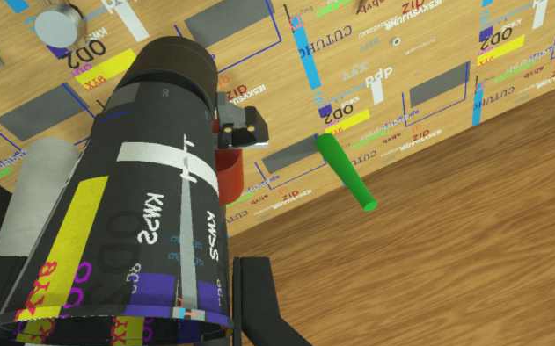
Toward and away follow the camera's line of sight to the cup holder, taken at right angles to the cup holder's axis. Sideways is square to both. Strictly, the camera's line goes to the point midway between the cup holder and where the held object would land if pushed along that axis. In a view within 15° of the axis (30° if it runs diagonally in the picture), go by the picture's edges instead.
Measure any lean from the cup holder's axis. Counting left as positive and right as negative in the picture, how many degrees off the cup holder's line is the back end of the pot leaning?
-7°
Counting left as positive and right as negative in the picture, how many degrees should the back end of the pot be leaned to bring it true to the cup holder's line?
7°
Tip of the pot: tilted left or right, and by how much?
Left by 7°
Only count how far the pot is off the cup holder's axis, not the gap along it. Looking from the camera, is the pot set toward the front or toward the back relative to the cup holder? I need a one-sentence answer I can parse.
It is set toward the front.
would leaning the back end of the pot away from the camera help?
no
